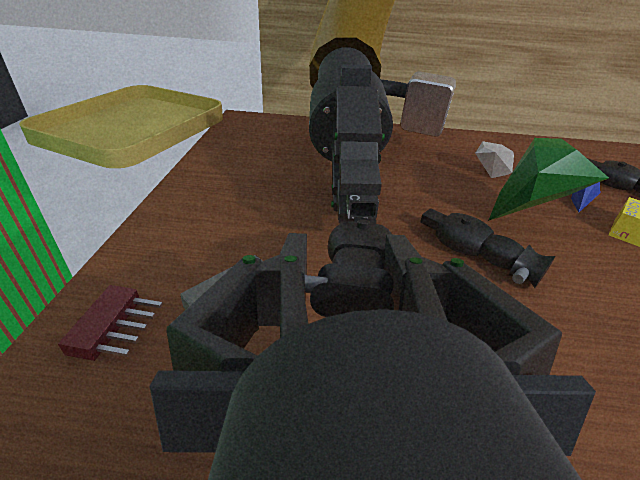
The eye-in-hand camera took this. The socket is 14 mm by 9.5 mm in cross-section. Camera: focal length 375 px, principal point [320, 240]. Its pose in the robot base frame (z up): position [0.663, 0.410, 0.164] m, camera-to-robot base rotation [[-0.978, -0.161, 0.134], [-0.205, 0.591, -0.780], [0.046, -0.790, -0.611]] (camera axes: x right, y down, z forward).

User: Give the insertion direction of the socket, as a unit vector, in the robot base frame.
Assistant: [0.20, -0.98, 0.06]
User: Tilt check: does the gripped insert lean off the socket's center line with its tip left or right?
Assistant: Right
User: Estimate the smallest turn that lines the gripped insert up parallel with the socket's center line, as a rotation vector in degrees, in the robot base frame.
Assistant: [-19, -3, 10]
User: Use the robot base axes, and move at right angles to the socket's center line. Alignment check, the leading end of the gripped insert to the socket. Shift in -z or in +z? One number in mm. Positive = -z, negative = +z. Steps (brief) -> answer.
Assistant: Move right ≈ 0.1 mm, along [-0.96, -0.18, 0.23]
Move away from the camera ≈ -0.4 mm, along [-0.21, -0.11, -0.97]
z: 0.1 × 0.23 + -0.4 × -0.97 = 0.4 mm
=> -0.4
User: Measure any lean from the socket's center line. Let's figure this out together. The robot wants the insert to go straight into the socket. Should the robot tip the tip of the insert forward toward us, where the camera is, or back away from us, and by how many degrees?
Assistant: Forward toward us, 21 degrees.
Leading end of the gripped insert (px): [364, 224]
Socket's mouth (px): [363, 210]
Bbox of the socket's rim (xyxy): [350, 203, 375, 216]
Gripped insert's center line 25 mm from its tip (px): [362, 240]
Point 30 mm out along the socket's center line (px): [367, 243]
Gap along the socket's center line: 13.2 mm
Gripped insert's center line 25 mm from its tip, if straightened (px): [368, 254]
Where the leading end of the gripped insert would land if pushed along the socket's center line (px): [362, 210]
